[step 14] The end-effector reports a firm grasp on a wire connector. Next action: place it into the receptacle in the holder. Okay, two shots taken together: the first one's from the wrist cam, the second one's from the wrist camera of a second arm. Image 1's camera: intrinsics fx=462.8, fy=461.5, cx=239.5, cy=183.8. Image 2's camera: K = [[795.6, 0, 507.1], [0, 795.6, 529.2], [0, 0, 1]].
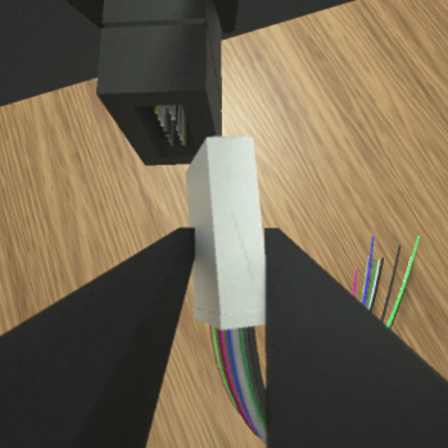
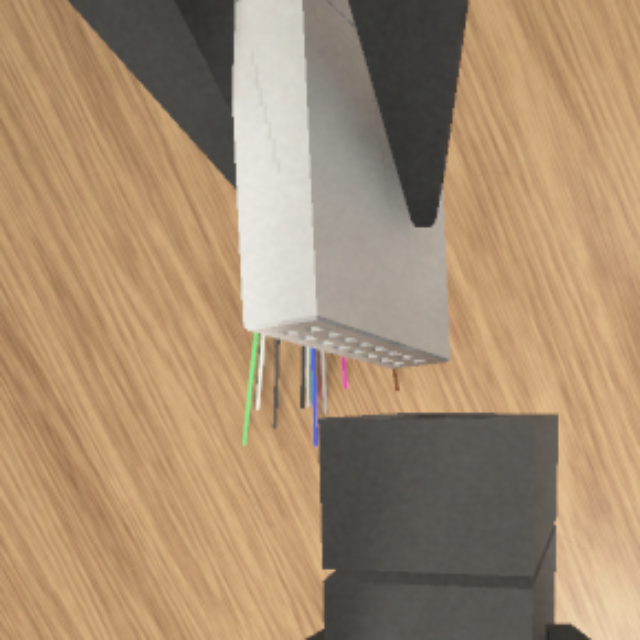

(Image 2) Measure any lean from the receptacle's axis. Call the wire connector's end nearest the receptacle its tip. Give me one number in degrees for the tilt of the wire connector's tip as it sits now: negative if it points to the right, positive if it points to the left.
-2°

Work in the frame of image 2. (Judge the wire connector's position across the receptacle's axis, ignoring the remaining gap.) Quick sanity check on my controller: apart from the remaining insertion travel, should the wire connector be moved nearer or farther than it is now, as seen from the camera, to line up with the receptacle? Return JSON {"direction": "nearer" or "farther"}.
{"direction": "farther"}

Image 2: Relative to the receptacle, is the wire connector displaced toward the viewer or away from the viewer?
Toward the viewer

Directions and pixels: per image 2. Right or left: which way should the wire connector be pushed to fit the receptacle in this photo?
It should be pushed to the right.

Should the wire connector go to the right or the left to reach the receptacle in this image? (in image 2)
The right

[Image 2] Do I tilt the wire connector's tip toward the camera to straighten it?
No.

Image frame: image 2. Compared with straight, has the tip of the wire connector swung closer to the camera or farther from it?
closer
